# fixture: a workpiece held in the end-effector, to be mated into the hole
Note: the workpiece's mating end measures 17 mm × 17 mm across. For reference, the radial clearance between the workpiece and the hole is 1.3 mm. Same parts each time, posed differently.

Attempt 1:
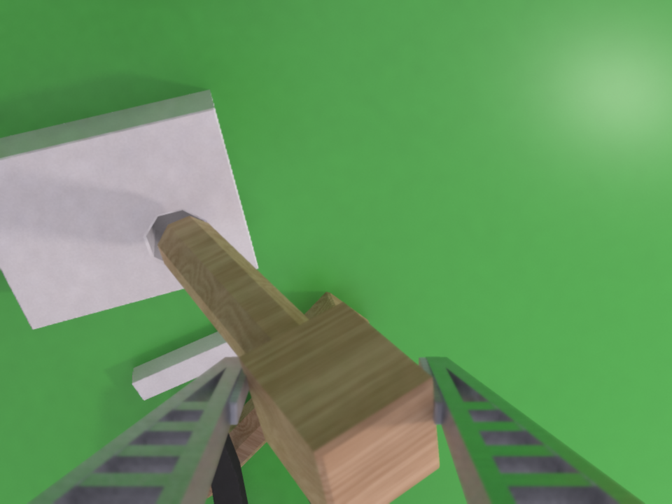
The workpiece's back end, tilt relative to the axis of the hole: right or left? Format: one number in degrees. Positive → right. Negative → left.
19.2
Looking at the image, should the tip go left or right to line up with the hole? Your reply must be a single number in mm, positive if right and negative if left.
-2.3
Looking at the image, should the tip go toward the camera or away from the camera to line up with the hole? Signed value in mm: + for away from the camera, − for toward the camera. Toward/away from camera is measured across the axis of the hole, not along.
5.9

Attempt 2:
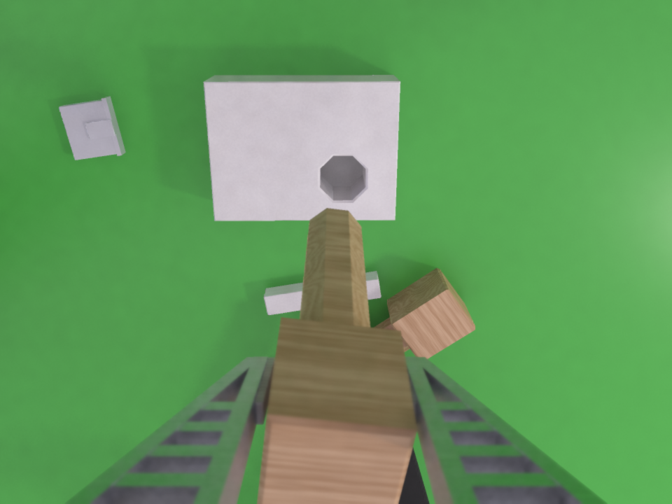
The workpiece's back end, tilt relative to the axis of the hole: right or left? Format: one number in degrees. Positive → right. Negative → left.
-1.2
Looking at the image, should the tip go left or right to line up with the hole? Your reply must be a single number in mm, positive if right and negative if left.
4.5
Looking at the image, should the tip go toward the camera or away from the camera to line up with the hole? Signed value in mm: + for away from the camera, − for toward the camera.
-1.0

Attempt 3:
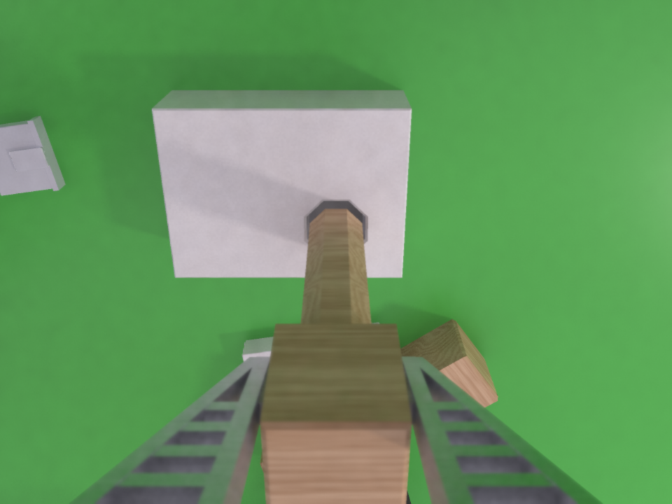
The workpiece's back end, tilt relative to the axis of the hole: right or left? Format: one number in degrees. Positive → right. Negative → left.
0.0
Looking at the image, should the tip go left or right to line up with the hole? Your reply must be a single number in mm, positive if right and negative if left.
0.0
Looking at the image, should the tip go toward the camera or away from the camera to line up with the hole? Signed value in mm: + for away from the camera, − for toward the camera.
0.0

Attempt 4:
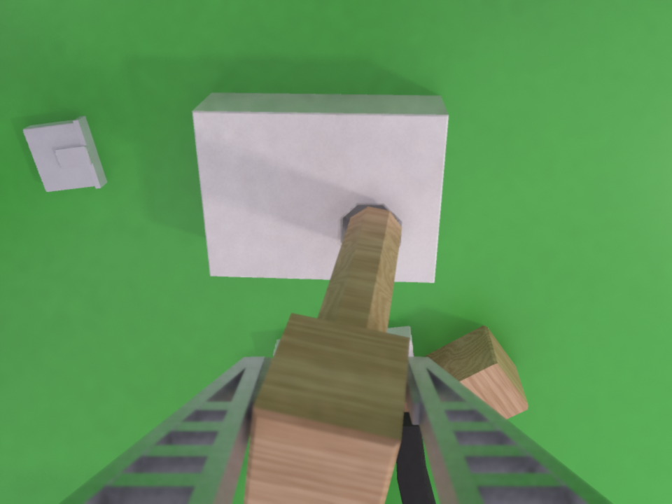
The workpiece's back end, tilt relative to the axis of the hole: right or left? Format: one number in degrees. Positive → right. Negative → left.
-5.5
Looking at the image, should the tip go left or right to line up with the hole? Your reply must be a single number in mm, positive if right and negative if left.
-1.6
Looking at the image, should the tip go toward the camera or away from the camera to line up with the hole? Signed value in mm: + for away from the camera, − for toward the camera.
2.3

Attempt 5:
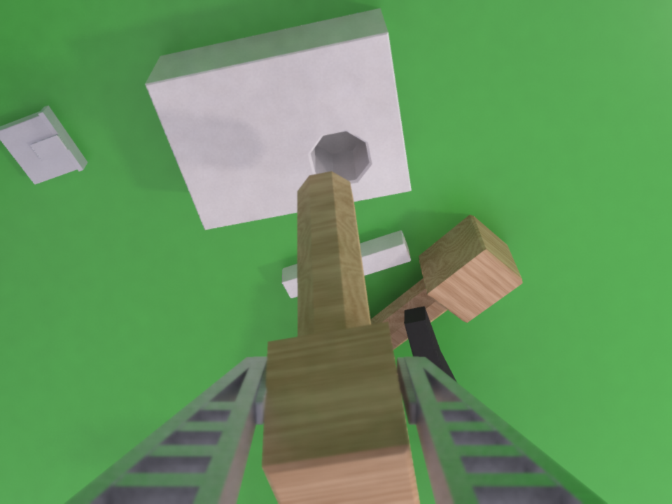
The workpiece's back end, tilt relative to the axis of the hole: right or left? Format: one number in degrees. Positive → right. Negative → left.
0.9
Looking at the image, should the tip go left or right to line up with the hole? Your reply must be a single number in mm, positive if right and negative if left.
5.7
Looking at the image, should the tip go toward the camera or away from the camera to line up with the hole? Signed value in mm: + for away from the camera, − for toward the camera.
1.3
